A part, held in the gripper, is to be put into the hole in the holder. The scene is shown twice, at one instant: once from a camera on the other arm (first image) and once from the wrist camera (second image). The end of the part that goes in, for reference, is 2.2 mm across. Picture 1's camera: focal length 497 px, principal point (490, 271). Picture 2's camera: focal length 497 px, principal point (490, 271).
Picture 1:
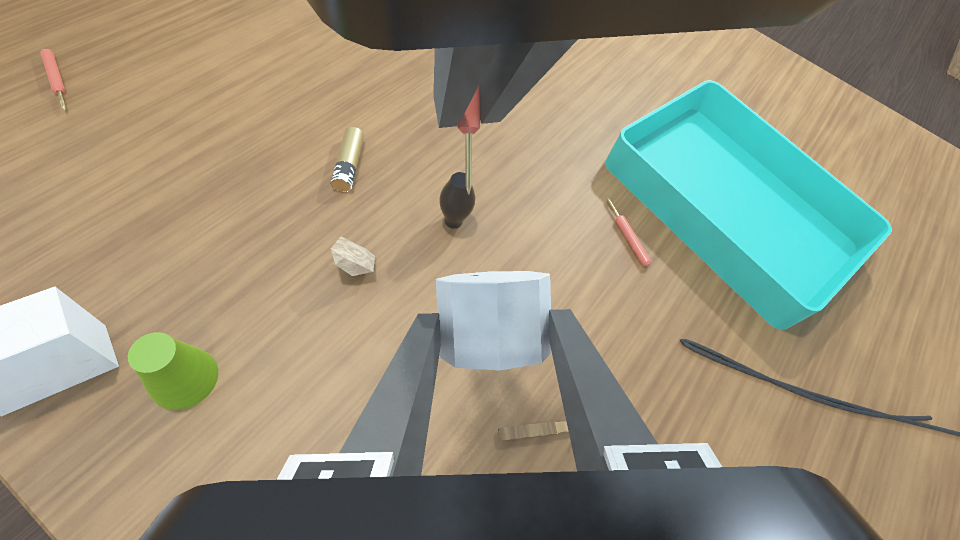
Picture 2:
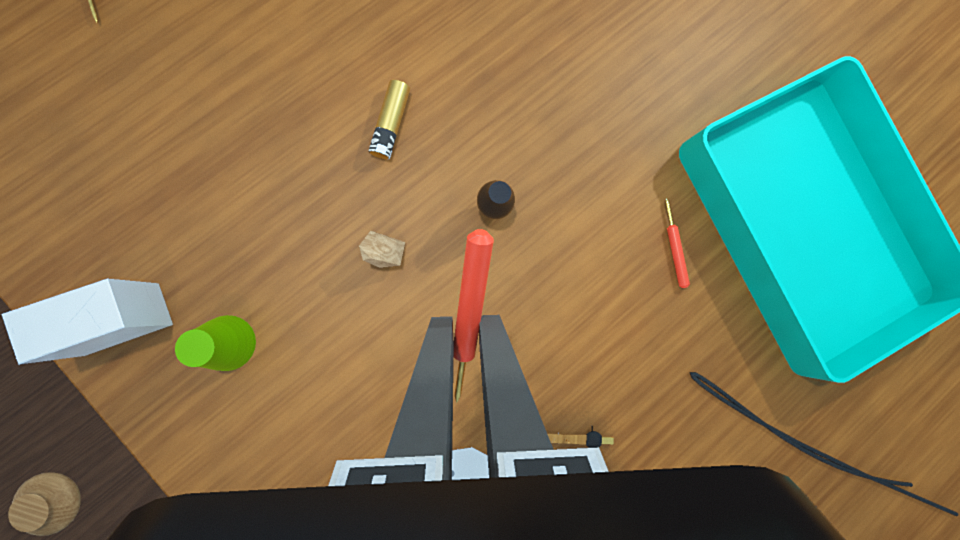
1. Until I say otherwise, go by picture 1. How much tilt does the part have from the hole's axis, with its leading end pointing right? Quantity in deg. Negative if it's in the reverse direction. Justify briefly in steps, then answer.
Leading end at (468, 194)
20 mm back along its center line: (468, 132)
If it were straight, that would be at (465, 133)
The difference has a component of 2.9 px right
At about 3.07 px/mm, that's 2.9 / 3.07 = 0.9 mm
Its tail end leans asin(0.9 / 20) = 3° that way, so its leading end points left
=> -3
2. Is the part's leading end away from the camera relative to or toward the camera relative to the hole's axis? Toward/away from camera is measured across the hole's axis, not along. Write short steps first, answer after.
Picture 1: leading end at (468, 194), hole at (474, 275)
Picture 2: leading end at (456, 402), hole at (450, 473)
Let g be the gap along the axis, d the offset away from picture 1's camera, and s the offset to the right in picture 1
s ≈ -0.8 mm
In picture 1 it looks 26.7 mm out along the axis: 1.0 g + 0.09 d = 26.7
In picture 2 it looks 21.9 mm out along the axis: 0.64 g + 0.77 d - 0.1 s = 21.9
Solving: g = 26.1 mm, d = 6.6 mm
=> away
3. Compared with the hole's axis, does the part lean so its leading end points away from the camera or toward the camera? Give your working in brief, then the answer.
Leading end at (468, 194)
20 mm back along its center line: (468, 132)
If it were straight, that would be at (465, 133)
The difference has a component of 0.7 px toward the camera
At about 0.6 px/mm, that's 0.7 / 0.6 = 1.2 mm
Its tail end leans asin(1.2 / 20) = 3° that way, so its leading end points away from the camera
=> away
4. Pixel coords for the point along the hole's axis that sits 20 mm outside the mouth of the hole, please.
(472, 212)
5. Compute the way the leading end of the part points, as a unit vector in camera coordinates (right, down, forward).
[-0.01, 0.99, 0.14]
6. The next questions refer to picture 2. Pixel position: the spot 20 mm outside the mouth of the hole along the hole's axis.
(454, 431)
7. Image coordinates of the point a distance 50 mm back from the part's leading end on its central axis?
(474, 276)
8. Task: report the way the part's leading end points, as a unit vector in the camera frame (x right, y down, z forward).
[-0.14, 0.84, 0.52]
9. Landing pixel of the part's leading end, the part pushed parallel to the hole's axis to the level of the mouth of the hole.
(451, 457)
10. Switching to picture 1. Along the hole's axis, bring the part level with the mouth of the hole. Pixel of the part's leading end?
(472, 273)
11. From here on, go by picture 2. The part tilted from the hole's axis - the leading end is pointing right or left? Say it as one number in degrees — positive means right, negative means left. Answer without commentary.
-2
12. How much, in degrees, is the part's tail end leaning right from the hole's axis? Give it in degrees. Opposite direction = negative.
2
